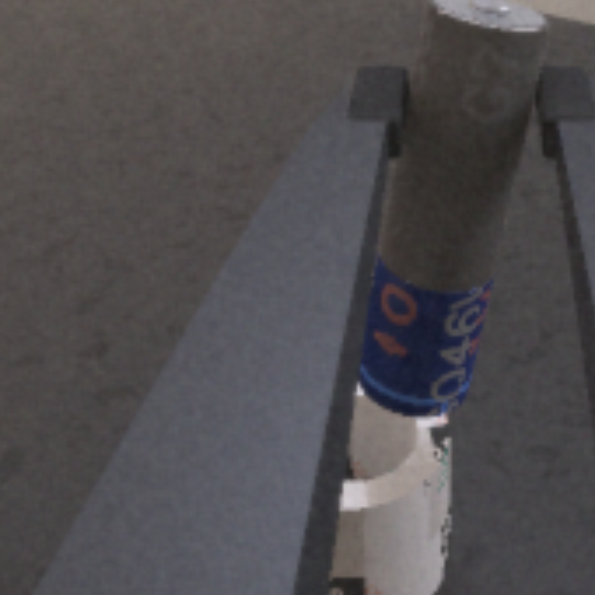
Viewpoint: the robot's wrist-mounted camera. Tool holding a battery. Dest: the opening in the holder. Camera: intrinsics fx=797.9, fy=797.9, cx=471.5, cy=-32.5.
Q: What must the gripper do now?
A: Swing the battery's upper end 11 degrees left and 3 degrees away from the camera, pivoting on its bottom. Shift the battery 0.010 m left and 0.007 m away from the camera. Then guide it straight in.

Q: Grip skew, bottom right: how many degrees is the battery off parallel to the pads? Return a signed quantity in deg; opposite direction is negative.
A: -11
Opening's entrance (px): (358,435)
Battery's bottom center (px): (412,376)
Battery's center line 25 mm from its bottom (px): (438,252)
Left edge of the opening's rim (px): (298,440)
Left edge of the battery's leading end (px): (354,370)
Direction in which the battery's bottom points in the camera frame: [-0.20, 0.96, 0.18]
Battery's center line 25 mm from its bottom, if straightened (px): (410,247)
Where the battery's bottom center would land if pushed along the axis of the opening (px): (413,459)
